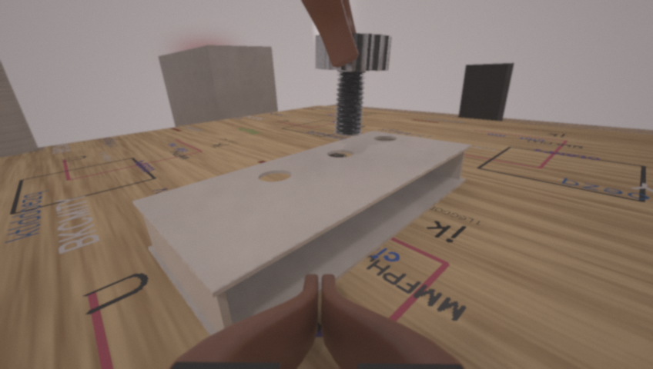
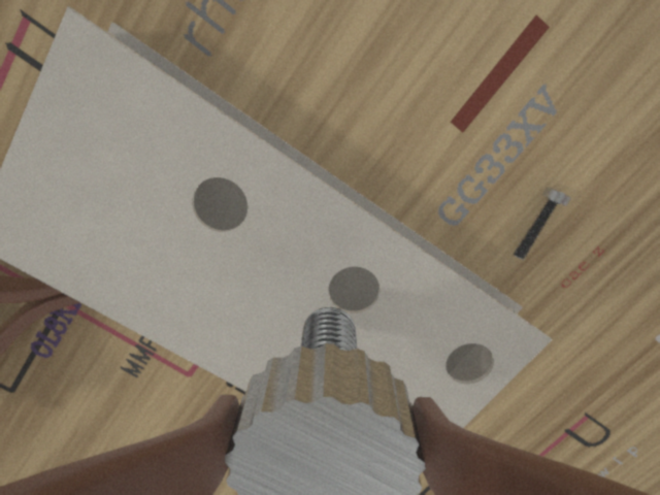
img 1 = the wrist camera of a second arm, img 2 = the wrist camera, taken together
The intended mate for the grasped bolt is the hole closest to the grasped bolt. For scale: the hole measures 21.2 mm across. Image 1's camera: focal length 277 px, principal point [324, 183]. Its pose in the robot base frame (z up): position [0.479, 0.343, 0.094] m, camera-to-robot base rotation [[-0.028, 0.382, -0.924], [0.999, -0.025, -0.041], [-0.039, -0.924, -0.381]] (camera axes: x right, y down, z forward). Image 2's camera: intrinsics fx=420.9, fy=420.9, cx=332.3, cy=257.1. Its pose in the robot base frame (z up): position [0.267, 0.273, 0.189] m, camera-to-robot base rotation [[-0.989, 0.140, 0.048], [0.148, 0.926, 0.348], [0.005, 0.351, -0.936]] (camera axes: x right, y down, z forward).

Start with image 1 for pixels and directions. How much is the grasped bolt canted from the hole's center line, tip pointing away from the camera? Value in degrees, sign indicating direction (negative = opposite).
+1.4
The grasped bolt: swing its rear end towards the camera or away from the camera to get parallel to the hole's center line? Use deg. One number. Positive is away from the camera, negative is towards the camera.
+1.4
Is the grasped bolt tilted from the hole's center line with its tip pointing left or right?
Left
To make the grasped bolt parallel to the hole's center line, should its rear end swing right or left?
Left
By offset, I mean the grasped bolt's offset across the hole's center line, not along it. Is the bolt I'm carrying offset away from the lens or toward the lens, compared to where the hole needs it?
It's offset toward the lens.
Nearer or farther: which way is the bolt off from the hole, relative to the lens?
Nearer
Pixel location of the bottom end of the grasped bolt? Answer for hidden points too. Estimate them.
[347, 133]
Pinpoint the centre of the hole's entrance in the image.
[340, 153]
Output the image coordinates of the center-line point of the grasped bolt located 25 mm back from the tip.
[349, 97]
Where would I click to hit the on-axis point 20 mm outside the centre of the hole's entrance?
[339, 128]
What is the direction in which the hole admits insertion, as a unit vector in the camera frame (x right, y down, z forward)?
[0.04, 0.92, 0.38]
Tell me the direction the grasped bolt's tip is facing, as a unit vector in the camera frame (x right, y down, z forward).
[-0.02, 0.91, 0.41]
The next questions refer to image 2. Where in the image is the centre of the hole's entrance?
[354, 290]
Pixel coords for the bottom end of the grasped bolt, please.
[329, 328]
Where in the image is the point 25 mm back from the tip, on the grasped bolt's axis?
[328, 372]
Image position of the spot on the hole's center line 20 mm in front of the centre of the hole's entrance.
[356, 313]
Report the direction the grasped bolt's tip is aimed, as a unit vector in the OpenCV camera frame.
[0.01, -0.41, 0.91]
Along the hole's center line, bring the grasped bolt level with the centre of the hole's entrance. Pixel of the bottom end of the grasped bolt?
[329, 306]
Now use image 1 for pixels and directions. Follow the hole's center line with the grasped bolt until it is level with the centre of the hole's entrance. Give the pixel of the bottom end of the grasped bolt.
[348, 157]
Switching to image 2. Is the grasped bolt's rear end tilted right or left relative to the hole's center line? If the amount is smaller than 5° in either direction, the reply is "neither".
neither
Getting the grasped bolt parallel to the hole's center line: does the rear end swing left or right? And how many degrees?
1.2° right
